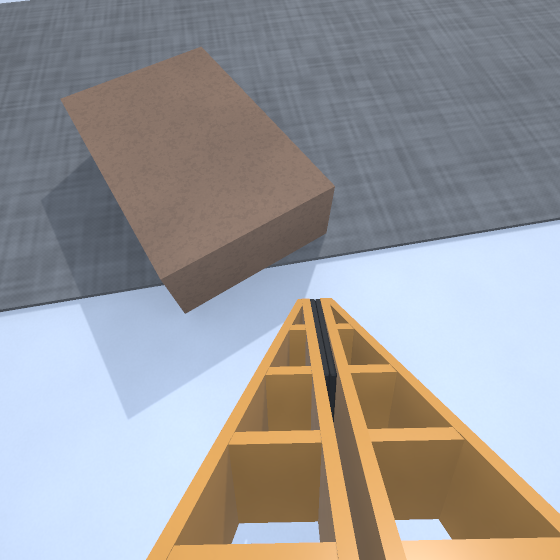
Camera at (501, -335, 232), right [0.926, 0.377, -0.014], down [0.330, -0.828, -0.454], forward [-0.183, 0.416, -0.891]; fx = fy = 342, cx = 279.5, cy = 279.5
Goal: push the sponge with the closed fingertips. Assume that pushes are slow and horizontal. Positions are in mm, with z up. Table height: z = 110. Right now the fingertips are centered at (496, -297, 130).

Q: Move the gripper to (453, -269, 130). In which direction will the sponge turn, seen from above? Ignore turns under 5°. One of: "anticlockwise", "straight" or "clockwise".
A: straight
